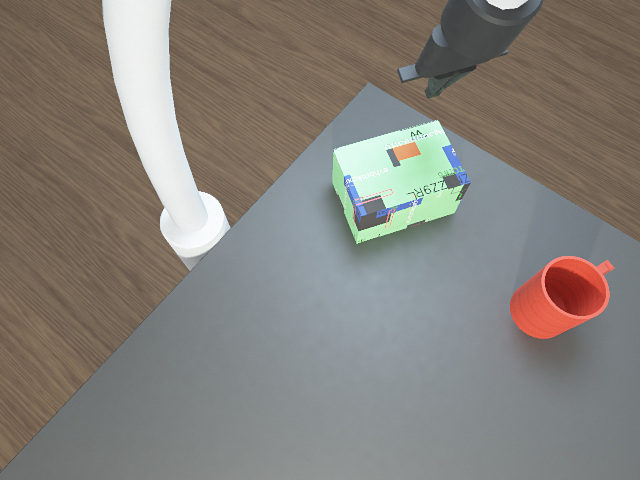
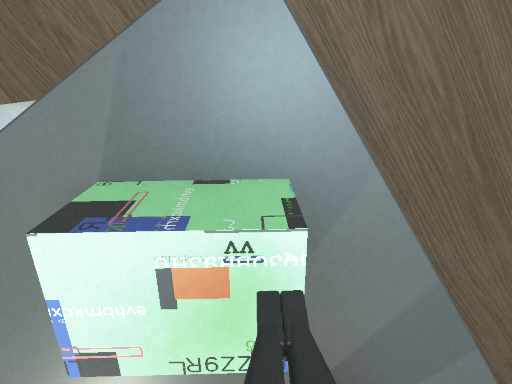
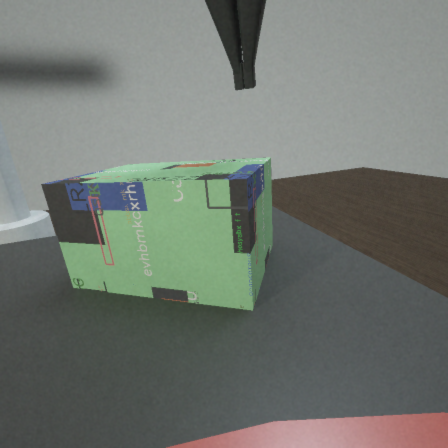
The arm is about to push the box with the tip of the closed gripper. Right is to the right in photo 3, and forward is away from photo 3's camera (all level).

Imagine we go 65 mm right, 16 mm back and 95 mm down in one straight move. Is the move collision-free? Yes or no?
Yes
